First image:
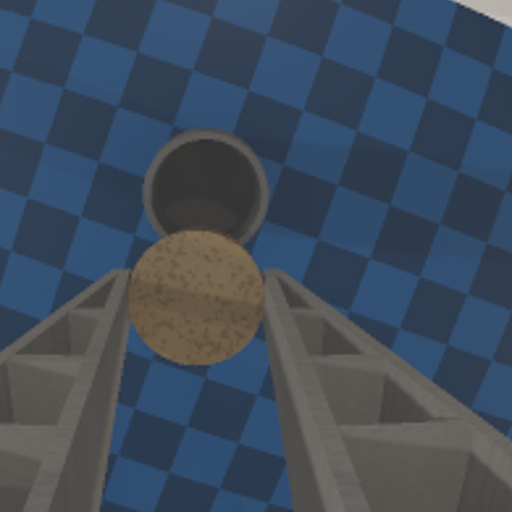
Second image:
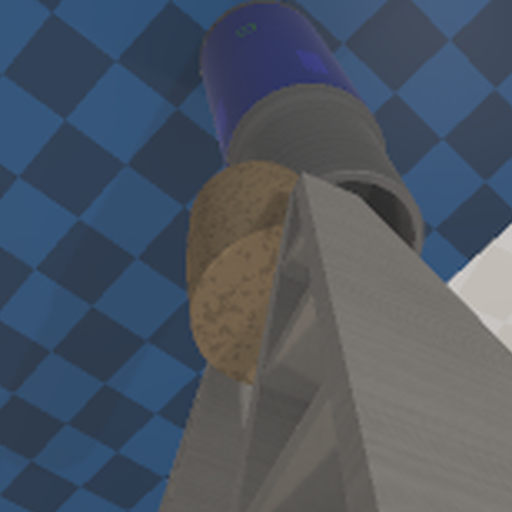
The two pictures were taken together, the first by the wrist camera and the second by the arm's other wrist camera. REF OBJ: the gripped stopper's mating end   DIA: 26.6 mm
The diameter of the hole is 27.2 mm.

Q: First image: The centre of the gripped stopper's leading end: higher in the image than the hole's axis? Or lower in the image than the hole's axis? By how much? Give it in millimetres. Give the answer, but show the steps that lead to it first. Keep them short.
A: Leading end at (203, 275), hole at (205, 194)
Gap along the axis ≈ 2.8 mm
Pushed straight in, it lands at (203, 273)
Its miss has a component of 78.7 px toward the bottom of the picture
Scale that way ≈ 4.03 px/mm
Offset = 78.7 / 4.03 = 19.5 mm
Final answer: lower, 19.5 mm

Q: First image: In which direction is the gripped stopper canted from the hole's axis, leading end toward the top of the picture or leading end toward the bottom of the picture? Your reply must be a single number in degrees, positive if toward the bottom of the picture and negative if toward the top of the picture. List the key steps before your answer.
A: Leading end at (203, 275)
20 mm back along its center line: (198, 290)
If it were straight, that would be at (202, 291)
The difference has a component of 0.6 px toward the top of the picture
At about 4.52 px/mm, that's 0.6 / 4.52 = 0.1 mm
Its rear end leans asin(0.1 / 20) = 0° that way
Final answer: 0

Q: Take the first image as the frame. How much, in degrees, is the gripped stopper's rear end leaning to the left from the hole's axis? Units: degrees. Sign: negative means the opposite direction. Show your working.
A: Leading end at (203, 275)
20 mm back along its center line: (198, 290)
If it were straight, that would be at (202, 291)
The difference has a component of 4.0 px to the left
At about 4.61 px/mm, that's 4.0 / 4.61 = 0.9 mm
Its rear end leans asin(0.9 / 20) = 3° that way, so its leading end points to the right
Final answer: 3
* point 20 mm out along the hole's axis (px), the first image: (205, 200)
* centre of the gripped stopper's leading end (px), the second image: (253, 219)
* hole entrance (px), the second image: (345, 246)
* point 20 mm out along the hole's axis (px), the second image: (371, 307)
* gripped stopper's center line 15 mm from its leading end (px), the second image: (268, 261)
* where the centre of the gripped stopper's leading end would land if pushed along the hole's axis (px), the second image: (250, 212)

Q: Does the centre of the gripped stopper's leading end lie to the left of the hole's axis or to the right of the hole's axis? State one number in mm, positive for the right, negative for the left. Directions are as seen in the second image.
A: -13.8

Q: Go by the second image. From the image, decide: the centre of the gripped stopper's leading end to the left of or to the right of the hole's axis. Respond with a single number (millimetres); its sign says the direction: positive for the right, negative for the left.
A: -13.8
